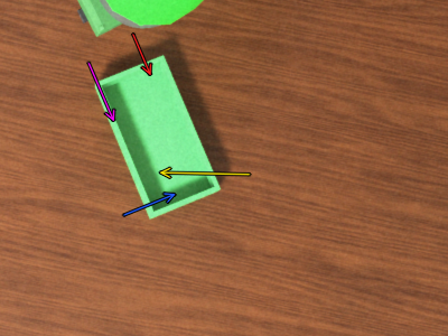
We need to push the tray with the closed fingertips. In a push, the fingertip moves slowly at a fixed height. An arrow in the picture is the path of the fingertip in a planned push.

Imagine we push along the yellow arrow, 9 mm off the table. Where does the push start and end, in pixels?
From (249, 174) to (161, 172)

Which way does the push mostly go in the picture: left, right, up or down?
left

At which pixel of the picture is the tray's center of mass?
(156, 138)

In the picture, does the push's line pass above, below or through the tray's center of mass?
Below it

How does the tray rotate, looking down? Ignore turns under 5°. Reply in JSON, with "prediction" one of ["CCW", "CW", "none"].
{"prediction": "CW"}
